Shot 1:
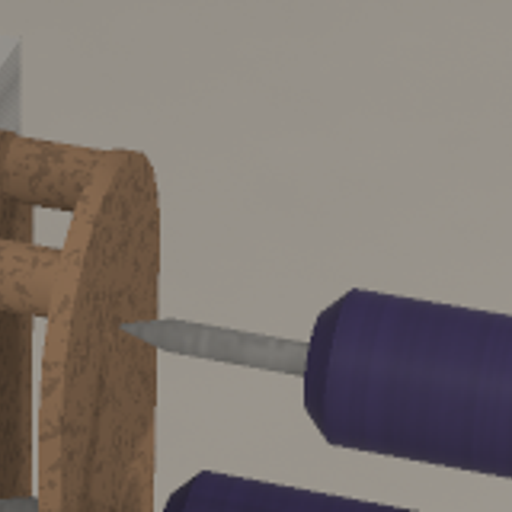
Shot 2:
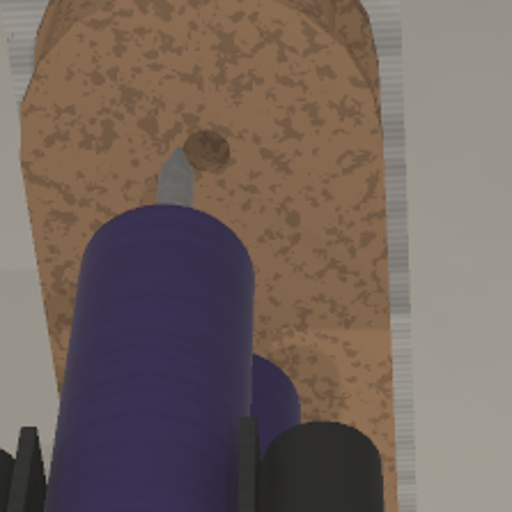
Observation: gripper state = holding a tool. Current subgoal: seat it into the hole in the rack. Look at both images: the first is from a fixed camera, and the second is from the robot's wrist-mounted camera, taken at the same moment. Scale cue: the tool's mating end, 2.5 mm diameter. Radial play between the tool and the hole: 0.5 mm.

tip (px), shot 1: (120, 326)
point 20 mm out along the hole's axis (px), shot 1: (380, 369)
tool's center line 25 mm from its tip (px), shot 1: (458, 387)
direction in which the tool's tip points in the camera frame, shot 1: [-0.94, -0.12, 0.32]
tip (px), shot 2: (179, 148)
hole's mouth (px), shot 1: (114, 321)
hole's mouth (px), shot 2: (206, 151)
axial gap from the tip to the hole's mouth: 1.0 mm
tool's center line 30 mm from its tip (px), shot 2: (156, 405)
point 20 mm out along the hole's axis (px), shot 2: (195, 310)
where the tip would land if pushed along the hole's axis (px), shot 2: (179, 141)
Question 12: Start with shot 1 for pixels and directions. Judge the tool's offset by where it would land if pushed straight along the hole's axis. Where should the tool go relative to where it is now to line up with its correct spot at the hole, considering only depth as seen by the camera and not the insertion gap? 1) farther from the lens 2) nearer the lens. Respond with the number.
1
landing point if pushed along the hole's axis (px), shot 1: (107, 324)
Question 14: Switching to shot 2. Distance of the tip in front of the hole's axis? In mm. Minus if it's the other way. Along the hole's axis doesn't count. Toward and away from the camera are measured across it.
0.6
